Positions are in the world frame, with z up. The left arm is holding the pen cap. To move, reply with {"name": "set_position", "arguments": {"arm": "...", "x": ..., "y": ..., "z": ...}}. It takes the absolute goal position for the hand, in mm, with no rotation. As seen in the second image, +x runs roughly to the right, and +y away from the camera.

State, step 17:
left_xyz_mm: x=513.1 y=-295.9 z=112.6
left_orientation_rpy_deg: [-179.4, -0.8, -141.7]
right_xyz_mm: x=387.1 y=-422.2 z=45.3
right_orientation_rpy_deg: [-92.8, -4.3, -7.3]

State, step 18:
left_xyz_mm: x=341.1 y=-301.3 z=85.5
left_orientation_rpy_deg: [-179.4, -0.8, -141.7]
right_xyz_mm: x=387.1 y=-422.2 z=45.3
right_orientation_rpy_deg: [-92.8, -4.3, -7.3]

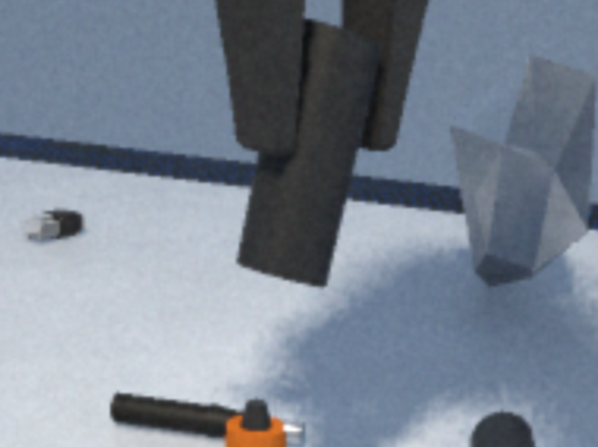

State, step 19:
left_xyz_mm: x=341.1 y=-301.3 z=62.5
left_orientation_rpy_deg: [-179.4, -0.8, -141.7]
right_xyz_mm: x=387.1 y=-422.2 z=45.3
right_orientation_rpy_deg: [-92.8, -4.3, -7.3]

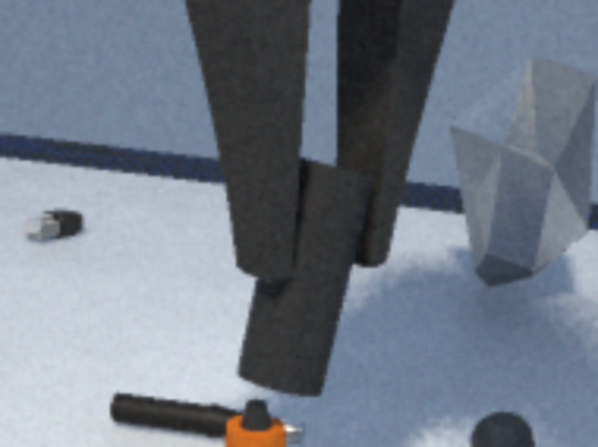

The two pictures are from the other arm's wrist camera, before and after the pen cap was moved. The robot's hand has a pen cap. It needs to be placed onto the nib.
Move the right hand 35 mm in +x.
{"name": "set_position", "arguments": {"arm": "right", "x": 422.1, "y": -422.2, "z": 45.3}}
